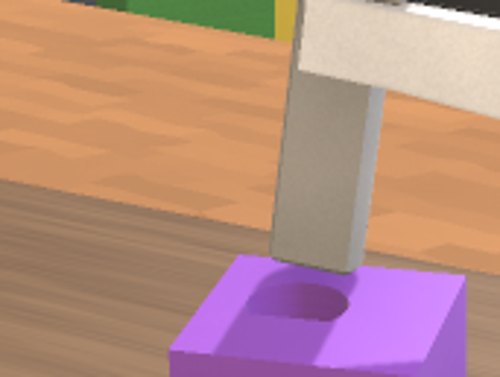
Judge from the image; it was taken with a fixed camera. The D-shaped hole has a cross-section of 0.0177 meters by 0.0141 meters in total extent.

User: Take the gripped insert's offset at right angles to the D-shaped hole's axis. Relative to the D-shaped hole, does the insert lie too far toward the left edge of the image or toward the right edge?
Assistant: It lies too far toward the right edge.
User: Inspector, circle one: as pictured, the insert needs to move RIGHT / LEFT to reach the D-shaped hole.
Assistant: Left
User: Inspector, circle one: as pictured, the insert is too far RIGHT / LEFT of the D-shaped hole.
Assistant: Right
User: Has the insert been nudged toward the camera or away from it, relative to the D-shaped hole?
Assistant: Away from it
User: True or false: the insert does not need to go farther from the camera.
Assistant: True
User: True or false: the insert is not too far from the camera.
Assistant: False
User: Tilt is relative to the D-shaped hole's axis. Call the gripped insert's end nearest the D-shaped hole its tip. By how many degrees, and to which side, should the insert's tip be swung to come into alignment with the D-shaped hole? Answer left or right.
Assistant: 8 degrees, right
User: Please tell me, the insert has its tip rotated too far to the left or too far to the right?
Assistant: Too far to the left.
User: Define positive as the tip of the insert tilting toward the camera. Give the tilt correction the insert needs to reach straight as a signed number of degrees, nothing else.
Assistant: -3
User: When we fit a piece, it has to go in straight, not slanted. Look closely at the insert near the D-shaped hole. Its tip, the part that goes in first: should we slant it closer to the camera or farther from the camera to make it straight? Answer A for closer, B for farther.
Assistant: B
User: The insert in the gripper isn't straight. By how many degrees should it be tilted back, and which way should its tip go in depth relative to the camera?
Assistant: 3°, tip away from the camera
